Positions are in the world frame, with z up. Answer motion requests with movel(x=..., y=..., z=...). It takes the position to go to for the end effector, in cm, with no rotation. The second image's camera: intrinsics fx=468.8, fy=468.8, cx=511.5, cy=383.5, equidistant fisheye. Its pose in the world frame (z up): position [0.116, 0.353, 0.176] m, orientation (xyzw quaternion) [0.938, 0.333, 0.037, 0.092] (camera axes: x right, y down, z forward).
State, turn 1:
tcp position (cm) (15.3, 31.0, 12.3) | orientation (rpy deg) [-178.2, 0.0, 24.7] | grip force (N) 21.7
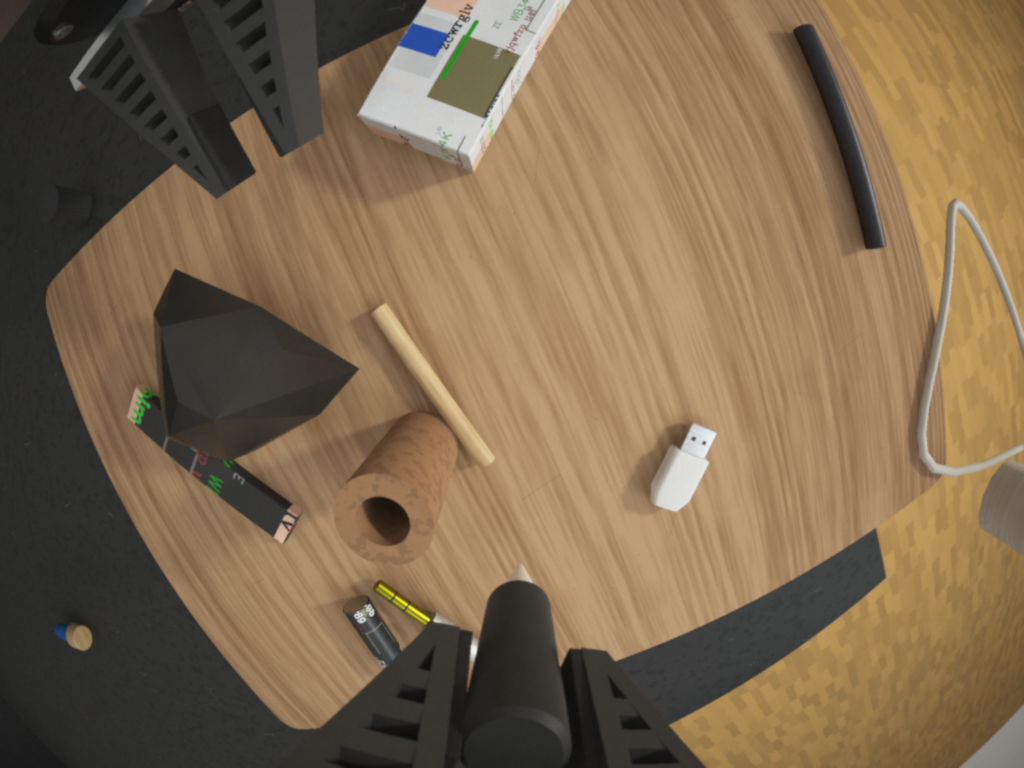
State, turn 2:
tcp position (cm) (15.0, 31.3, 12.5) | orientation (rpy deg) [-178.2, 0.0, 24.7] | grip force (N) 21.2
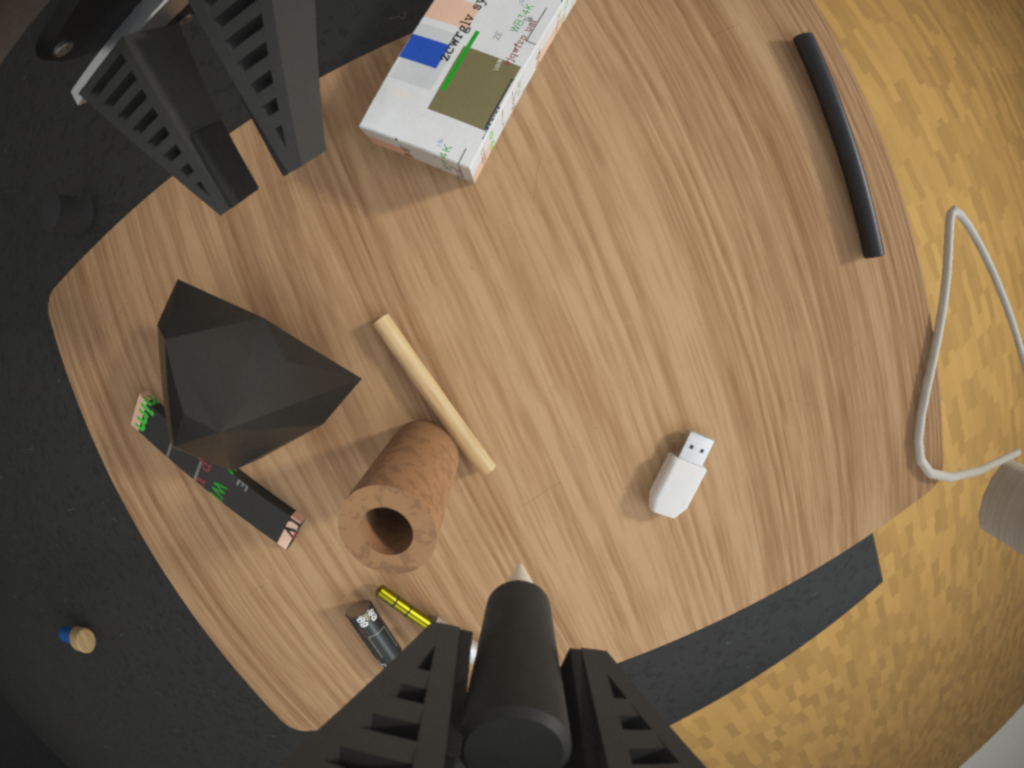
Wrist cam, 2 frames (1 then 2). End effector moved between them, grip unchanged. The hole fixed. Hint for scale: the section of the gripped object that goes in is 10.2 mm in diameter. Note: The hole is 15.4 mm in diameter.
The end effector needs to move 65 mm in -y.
movel(x=15.0, y=24.8, z=12.5)
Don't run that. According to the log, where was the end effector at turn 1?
(15.3, 31.0, 12.3)
